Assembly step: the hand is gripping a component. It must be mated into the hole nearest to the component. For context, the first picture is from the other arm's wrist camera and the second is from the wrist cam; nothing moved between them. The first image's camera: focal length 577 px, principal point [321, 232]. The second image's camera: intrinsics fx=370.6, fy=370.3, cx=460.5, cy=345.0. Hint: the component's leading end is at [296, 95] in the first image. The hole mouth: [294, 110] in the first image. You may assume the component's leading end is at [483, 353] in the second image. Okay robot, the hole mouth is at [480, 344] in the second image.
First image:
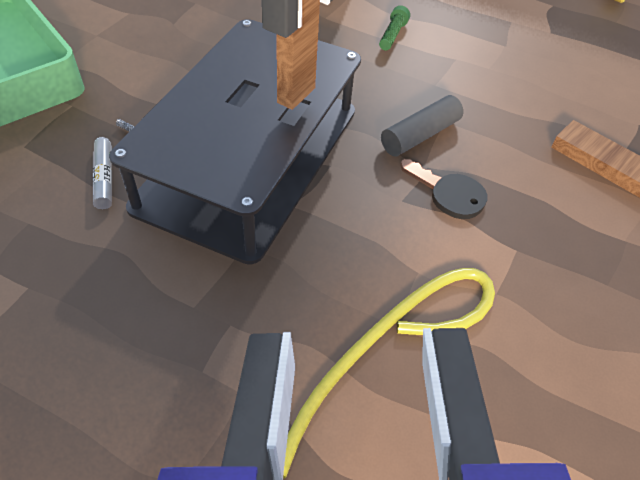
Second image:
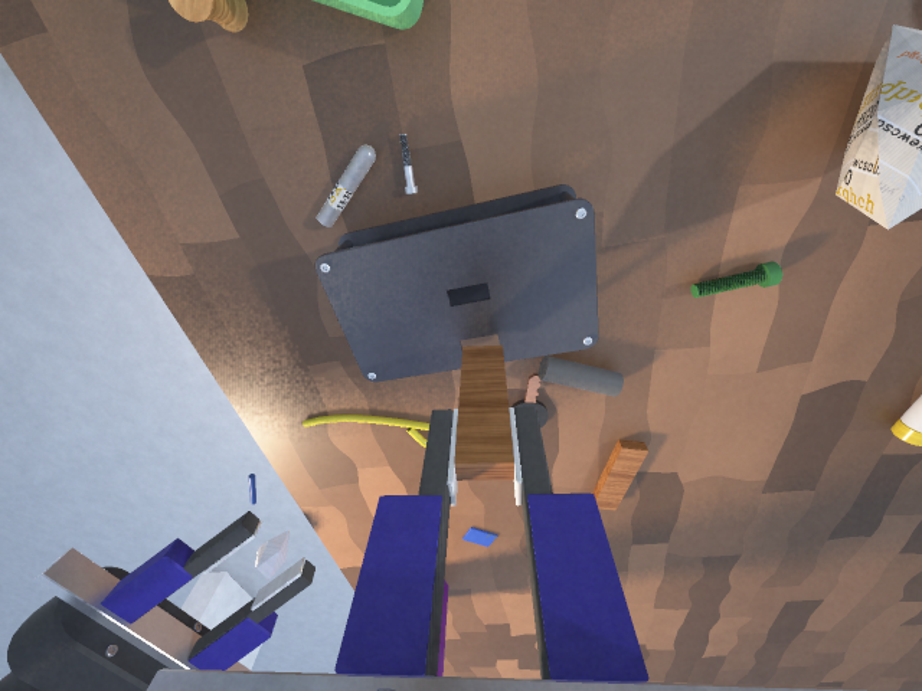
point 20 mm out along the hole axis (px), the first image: [295, 75]
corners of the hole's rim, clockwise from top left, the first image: [295, 96], [311, 101], [294, 126], [277, 120]
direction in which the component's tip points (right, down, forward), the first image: [-0.05, 0.61, 0.79]
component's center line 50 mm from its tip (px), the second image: [484, 428]
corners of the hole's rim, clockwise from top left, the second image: [459, 340], [497, 334], [500, 348], [463, 354]
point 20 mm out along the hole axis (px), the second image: [480, 368]
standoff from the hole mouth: 8.0 mm
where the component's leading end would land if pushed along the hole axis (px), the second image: [483, 344]
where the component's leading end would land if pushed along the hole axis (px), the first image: [296, 109]

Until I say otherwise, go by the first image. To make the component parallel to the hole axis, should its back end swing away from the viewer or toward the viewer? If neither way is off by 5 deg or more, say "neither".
neither

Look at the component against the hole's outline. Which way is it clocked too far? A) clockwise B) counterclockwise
A

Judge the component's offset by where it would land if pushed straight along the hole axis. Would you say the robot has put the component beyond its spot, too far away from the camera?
Yes

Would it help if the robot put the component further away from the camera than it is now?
No

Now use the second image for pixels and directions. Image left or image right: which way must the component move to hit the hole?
Image left

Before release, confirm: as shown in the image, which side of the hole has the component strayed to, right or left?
Right
